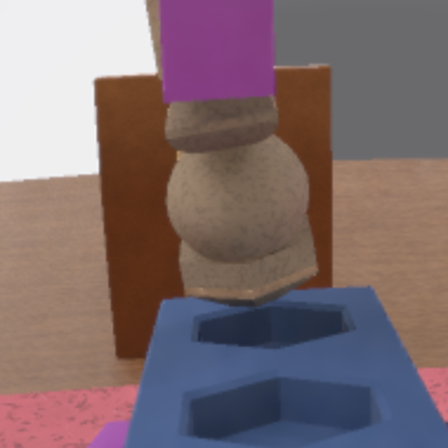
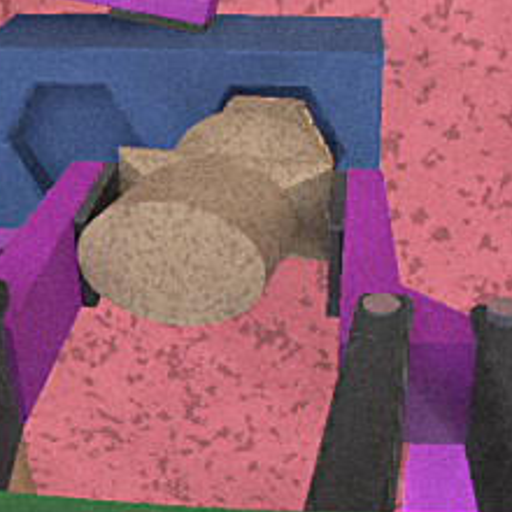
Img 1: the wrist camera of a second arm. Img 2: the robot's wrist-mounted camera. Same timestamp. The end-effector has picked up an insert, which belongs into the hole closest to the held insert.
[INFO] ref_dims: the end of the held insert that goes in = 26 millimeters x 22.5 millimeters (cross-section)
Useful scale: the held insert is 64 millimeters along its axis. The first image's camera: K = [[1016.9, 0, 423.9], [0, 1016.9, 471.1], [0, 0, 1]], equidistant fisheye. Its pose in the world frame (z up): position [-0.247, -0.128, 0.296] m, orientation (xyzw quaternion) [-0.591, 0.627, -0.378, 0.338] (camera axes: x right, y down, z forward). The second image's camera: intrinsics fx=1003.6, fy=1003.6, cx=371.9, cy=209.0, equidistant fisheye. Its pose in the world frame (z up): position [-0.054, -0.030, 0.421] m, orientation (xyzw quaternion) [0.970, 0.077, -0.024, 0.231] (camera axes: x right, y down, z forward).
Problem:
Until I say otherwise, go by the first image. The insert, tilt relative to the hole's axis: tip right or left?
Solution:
right

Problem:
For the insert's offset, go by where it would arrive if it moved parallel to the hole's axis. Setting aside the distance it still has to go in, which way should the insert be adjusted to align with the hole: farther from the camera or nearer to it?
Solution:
Nearer

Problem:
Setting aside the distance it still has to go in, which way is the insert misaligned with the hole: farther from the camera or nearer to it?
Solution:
Farther

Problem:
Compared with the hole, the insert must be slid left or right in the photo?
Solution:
Right

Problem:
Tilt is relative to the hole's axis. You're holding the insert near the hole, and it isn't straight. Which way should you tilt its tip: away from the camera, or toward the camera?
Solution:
toward
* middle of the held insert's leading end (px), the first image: (255, 295)
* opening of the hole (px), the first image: (272, 322)
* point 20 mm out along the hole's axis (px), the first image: (266, 210)
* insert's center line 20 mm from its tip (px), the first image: (236, 188)
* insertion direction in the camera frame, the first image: [0.01, 0.91, 0.41]
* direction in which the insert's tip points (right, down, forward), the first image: [0.09, 0.82, 0.56]
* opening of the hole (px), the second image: (268, 149)
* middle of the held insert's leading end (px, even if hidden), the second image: (274, 146)
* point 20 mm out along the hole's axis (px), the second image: (258, 190)
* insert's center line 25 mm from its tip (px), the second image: (240, 184)
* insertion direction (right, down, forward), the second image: [0.00, -0.43, 0.90]
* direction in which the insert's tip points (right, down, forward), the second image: [0.15, -0.32, 0.93]
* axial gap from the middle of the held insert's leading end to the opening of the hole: 4.7 mm
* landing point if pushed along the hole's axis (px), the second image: (276, 138)
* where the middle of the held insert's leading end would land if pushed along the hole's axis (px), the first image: (256, 321)

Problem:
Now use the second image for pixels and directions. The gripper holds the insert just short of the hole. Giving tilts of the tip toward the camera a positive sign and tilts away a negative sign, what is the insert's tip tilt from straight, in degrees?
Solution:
-4.2°

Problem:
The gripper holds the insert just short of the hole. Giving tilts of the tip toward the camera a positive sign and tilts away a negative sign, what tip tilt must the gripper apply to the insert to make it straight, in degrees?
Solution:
+4.2°
